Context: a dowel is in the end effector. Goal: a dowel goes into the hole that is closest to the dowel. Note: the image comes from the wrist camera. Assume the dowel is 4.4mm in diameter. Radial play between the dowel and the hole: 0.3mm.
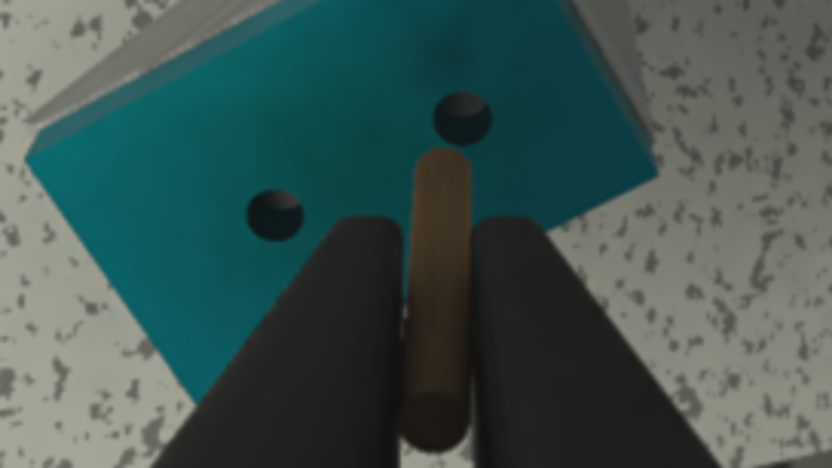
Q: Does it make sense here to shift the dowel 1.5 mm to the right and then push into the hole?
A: Yes. It's already straight, so go ahead.
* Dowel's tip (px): (443, 172)
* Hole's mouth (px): (462, 119)
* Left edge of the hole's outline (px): (432, 118)
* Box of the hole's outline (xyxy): [432, 91, 492, 146]
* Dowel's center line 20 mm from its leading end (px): (437, 312)
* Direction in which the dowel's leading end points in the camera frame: [0.02, -0.28, 0.96]
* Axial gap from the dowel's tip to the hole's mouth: 9.8 mm
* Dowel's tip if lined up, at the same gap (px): (462, 173)
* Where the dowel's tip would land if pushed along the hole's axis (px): (443, 117)
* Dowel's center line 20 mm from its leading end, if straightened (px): (441, 312)
